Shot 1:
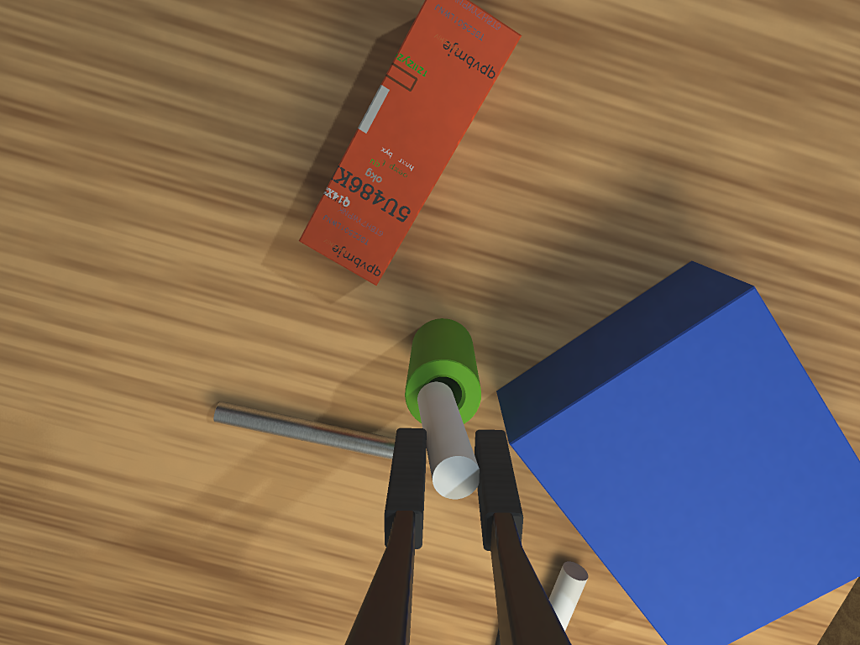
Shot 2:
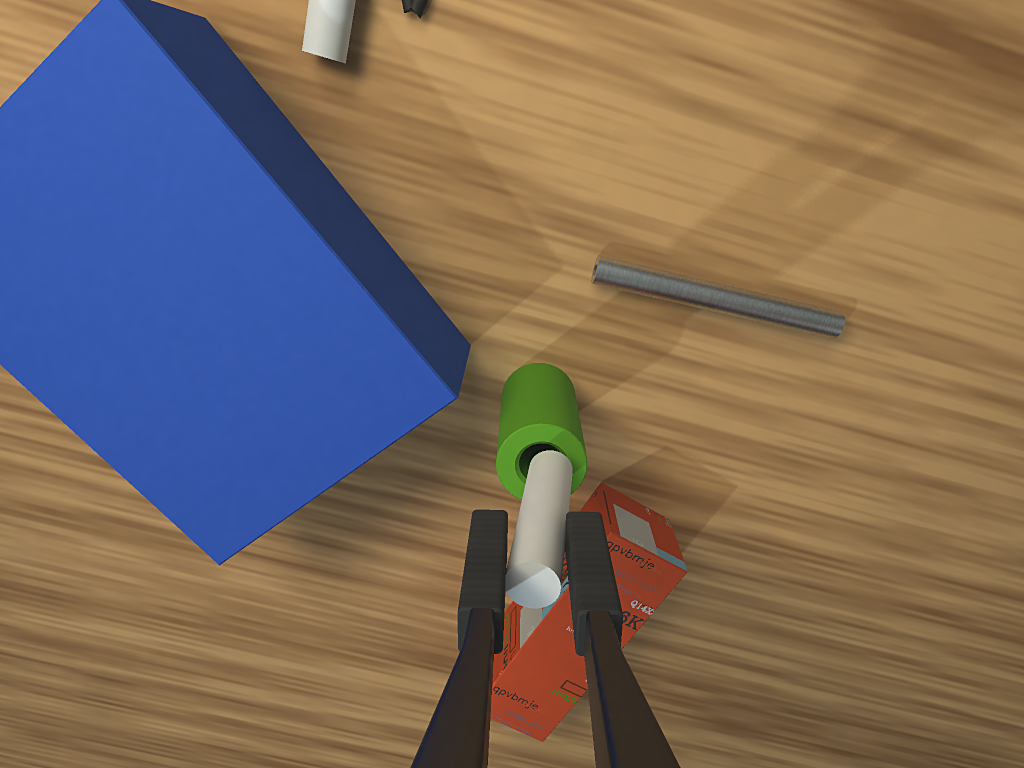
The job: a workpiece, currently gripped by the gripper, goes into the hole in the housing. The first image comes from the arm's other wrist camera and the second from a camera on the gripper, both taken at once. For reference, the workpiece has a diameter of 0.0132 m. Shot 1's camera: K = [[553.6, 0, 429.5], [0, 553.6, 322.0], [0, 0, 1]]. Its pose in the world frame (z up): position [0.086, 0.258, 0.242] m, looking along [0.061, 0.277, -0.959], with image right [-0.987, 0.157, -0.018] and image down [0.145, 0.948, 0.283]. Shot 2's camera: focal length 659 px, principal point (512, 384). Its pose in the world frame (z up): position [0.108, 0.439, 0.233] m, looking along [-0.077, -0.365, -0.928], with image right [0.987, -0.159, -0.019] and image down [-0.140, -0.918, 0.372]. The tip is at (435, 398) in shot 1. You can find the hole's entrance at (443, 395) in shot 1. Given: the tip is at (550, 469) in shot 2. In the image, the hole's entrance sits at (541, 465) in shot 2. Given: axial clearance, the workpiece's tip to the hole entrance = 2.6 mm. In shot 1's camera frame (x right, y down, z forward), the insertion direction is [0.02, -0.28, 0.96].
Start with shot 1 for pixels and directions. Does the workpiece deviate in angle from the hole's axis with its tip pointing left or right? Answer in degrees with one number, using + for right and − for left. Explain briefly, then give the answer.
Tip at (435, 398)
50 mm back along its center line: (454, 471)
If it were straight, that would be at (434, 473)
The difference has a component of 20.9 px right
At about 3.61 px/mm, that's 20.9 / 3.61 = 5.8 mm
Its back end leans asin(5.8 / 50) = 7° that way, so its tip points left
Answer: -7
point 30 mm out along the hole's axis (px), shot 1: (443, 434)
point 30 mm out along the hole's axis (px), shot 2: (544, 520)
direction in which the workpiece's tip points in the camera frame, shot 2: [0.13, -0.38, 0.91]
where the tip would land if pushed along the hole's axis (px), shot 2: (550, 465)
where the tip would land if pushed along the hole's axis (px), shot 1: (435, 395)

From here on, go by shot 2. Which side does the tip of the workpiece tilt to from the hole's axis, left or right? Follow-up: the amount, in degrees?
7° right

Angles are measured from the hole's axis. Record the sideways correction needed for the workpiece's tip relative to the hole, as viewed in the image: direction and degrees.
Left, 7°
